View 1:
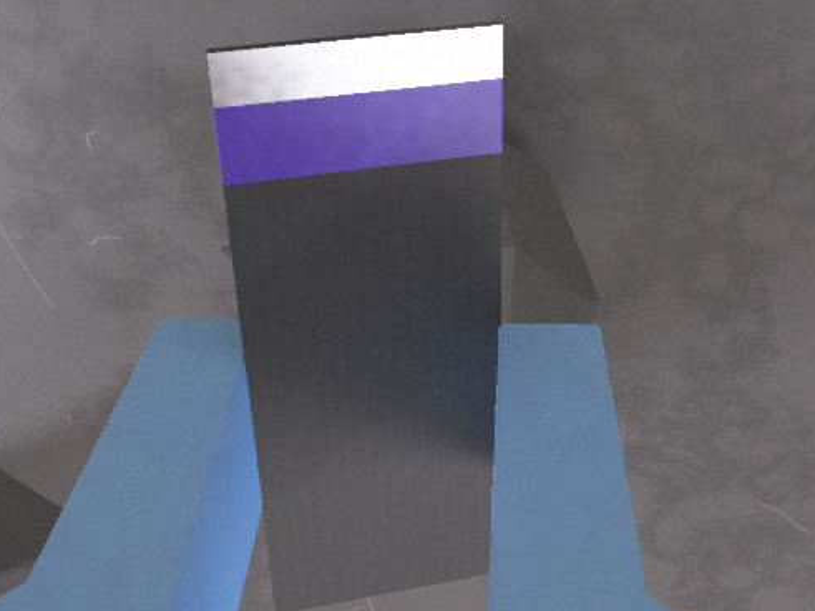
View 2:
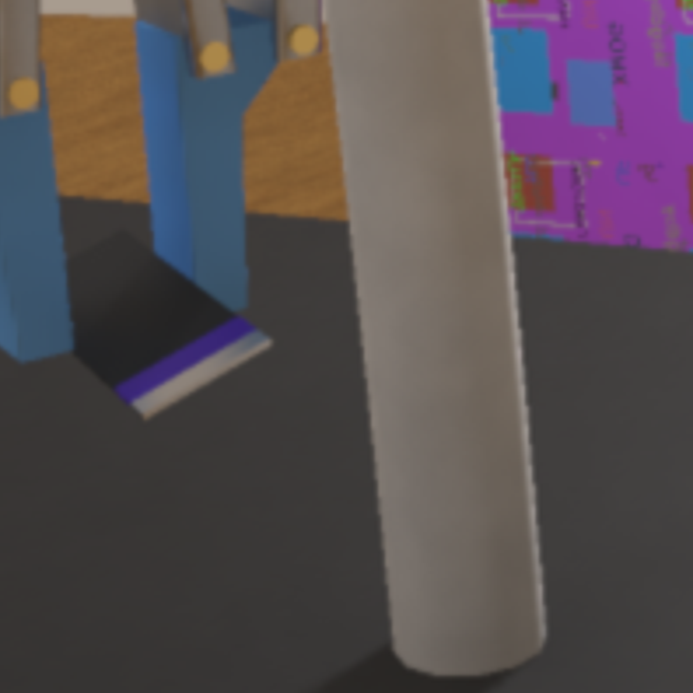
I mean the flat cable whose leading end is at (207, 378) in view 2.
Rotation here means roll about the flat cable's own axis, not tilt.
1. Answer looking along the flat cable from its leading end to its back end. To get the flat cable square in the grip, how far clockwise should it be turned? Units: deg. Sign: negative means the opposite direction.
18
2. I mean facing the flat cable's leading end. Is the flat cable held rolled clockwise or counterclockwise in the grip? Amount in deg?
18° counterclockwise
